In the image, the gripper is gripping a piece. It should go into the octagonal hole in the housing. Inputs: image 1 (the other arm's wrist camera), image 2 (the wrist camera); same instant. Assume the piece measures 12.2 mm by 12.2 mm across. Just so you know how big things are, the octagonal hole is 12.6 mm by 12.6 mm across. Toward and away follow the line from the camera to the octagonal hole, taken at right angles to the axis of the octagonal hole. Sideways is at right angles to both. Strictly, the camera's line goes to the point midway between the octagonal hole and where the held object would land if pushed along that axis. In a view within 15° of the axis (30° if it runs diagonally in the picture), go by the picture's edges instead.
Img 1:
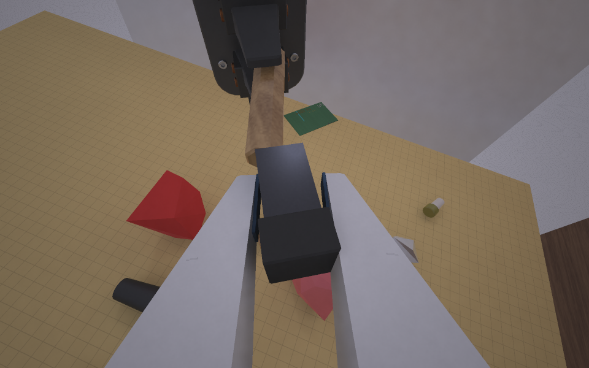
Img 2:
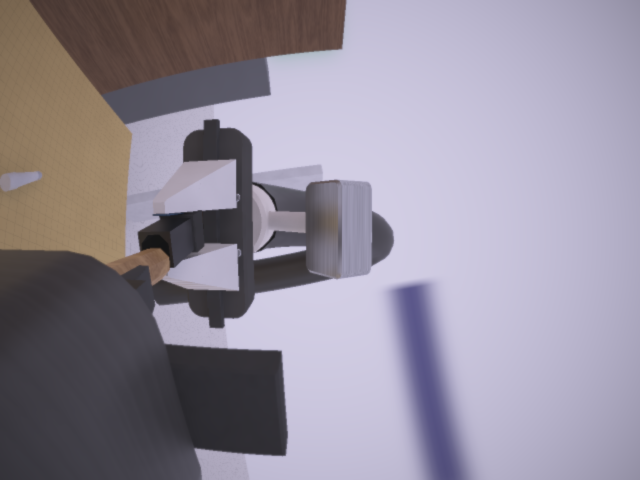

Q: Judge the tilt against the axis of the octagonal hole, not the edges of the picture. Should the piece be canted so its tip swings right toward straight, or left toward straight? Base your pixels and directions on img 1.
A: Right
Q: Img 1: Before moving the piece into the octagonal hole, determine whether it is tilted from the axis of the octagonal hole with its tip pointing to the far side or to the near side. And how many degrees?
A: Far side, 7 degrees
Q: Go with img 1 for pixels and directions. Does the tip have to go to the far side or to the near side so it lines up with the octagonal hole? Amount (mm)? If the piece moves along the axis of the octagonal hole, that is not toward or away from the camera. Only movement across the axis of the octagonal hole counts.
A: Far side, 0.3 mm
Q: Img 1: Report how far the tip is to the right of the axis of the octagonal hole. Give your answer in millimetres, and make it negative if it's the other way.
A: -5.3
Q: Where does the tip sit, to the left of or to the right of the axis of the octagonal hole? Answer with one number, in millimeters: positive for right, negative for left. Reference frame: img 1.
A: -5.3
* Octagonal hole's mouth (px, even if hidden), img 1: (280, 161)
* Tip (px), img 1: (264, 160)
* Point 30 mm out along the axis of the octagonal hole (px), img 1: (268, 105)
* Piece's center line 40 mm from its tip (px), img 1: (269, 78)
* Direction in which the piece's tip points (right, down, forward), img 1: [0.00, 0.89, -0.46]
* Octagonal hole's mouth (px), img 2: (155, 249)
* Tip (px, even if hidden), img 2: (156, 263)
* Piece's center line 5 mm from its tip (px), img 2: (152, 265)
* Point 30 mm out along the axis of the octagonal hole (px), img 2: (118, 277)
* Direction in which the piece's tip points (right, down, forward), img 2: [-0.13, -0.09, 0.99]
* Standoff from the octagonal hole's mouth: 1.4 mm
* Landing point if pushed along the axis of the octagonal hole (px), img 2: (157, 262)
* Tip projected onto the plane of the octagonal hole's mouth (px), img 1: (264, 163)
